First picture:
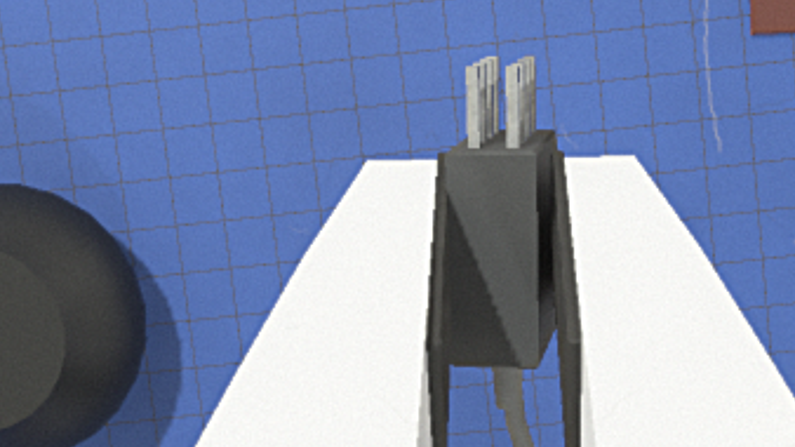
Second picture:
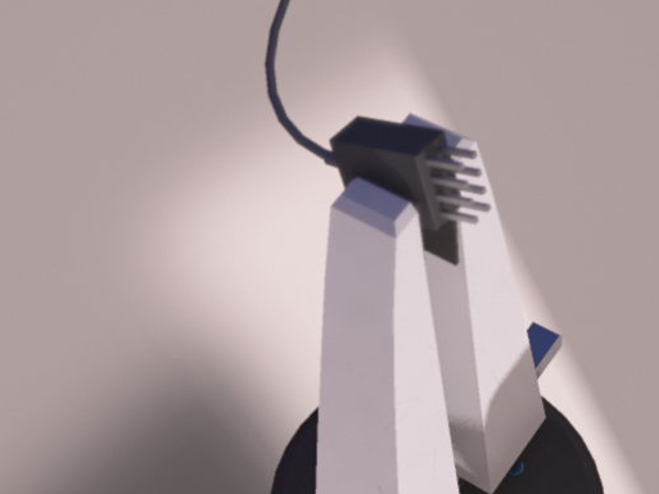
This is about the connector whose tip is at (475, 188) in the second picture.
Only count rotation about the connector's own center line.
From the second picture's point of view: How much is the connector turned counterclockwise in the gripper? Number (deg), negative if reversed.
-9
